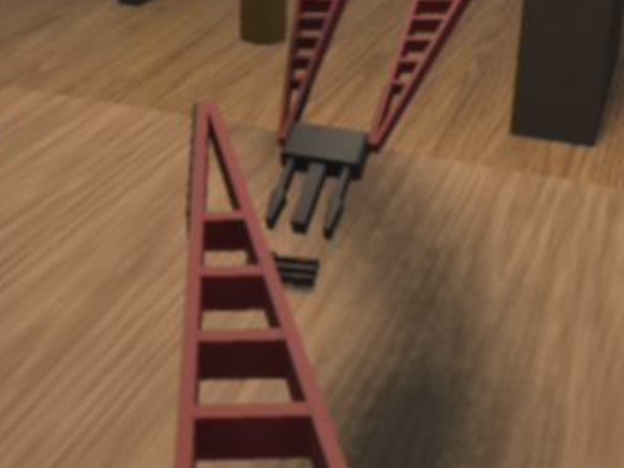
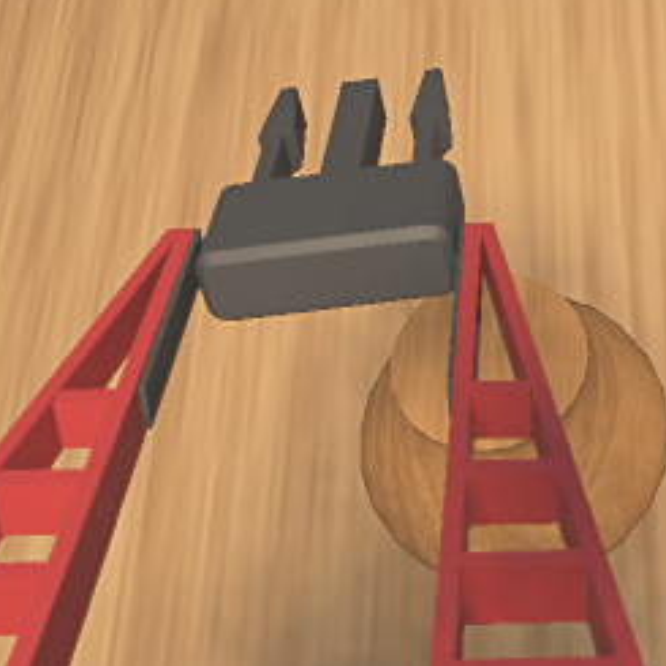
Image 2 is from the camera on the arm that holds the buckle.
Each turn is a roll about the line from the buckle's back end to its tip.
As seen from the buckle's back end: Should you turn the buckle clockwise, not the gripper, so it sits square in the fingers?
yes
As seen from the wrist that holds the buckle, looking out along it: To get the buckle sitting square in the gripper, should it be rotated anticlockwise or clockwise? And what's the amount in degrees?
clockwise, 7°
